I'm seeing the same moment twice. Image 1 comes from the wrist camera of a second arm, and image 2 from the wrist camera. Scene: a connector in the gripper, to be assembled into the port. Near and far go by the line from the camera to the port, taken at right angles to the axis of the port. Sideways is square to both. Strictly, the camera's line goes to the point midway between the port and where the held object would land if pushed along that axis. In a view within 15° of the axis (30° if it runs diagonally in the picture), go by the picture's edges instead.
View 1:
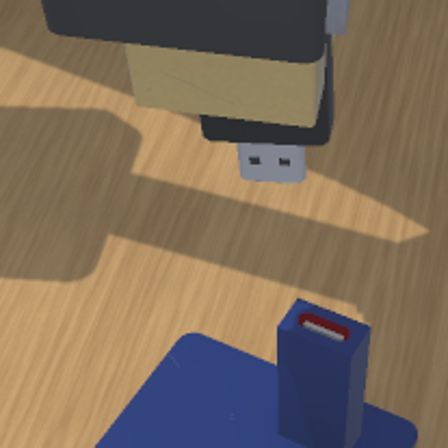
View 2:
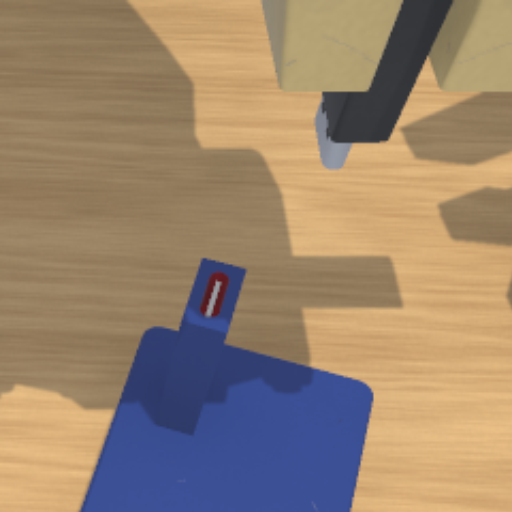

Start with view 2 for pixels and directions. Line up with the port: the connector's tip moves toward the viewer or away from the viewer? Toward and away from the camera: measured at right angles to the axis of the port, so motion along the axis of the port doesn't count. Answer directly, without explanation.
Away
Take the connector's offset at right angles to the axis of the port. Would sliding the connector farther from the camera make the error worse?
No
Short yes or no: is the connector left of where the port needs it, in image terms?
No
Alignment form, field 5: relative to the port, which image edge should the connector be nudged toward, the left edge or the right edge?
Left edge
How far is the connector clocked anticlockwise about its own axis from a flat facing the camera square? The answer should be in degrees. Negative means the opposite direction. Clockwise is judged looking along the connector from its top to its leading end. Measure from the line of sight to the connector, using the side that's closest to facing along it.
23
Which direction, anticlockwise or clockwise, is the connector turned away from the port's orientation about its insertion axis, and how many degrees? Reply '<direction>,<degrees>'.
anticlockwise,19
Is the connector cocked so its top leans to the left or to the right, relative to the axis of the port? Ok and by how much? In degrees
0°
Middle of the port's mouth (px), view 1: (324, 326)
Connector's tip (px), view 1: (273, 176)
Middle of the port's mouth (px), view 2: (214, 294)
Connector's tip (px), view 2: (328, 142)
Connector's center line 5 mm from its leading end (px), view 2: (342, 106)
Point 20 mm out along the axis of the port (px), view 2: (245, 190)
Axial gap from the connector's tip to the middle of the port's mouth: 33.1 mm
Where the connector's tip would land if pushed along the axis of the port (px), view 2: (257, 329)
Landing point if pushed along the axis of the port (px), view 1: (276, 349)
